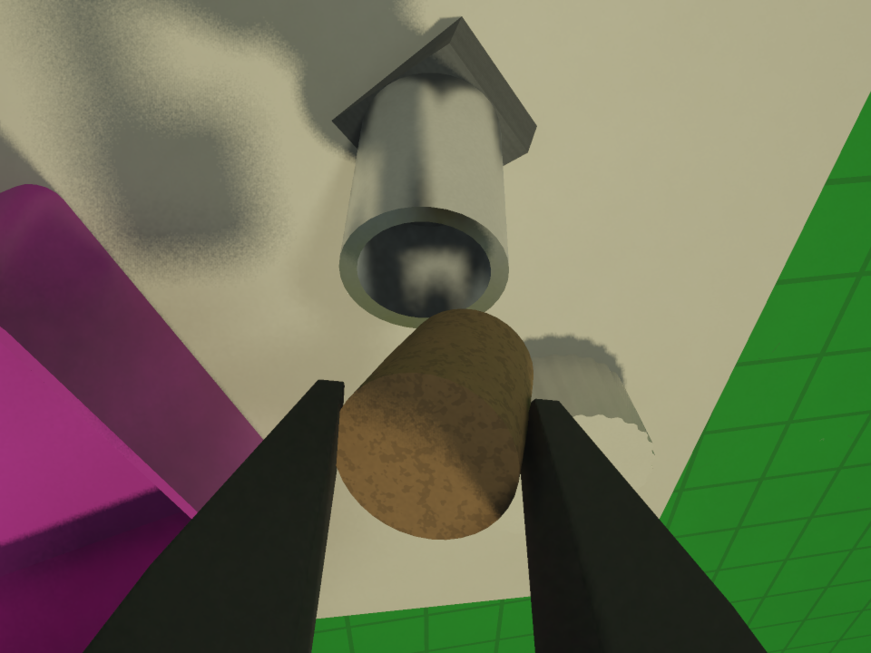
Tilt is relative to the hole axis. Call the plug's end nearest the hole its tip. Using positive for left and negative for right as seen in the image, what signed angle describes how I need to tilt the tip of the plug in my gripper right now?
14°
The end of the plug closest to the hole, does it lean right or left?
It leans right.
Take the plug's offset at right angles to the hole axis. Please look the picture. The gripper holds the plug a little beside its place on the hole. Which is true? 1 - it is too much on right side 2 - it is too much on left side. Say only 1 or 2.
1
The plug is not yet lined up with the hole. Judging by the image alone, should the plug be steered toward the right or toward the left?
Toward the left
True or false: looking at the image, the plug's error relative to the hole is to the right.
True
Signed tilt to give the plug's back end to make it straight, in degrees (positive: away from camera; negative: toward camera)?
+25°
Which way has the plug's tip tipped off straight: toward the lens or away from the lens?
Away from the lens, by 25°.
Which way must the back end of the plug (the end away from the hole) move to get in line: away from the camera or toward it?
Away from the camera
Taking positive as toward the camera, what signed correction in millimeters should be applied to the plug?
+1.2 mm
